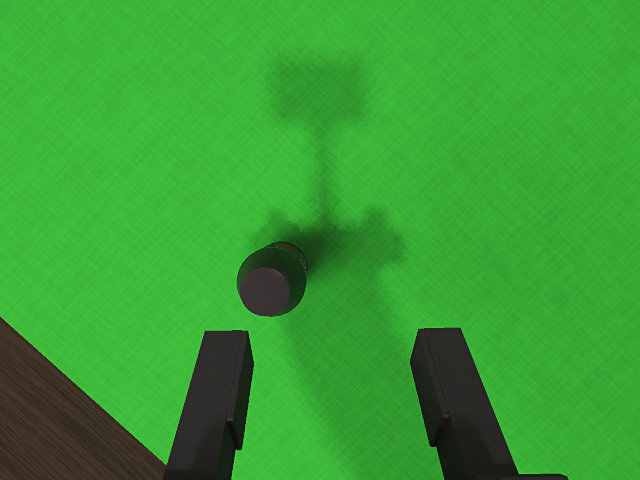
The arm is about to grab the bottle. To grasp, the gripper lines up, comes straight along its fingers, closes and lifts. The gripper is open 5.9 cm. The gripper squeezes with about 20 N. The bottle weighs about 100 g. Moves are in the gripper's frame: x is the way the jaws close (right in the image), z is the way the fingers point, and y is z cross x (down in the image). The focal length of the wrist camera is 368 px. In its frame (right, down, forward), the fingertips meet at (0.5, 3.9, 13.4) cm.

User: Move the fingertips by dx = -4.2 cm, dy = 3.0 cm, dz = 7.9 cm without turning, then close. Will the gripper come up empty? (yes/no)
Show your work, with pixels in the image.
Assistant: Open fingertips: (201, 264) and (303, 263)
Their height above the table: 9.8 cm
Way in: clear.
The fingers overlap it by 1.6 cm from their tips.
Width at the pads: 2.7 cm
Once gripped, the pads press on it head-on.
Weight: about 100 g
Center of mass: (275, 276)
The pads can hold that.
Answer: no

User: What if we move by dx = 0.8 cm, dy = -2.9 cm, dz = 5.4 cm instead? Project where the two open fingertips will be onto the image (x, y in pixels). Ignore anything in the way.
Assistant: (278, 201) and (414, 200)

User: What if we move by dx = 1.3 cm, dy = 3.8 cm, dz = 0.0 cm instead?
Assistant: (291, 401) and (429, 399)
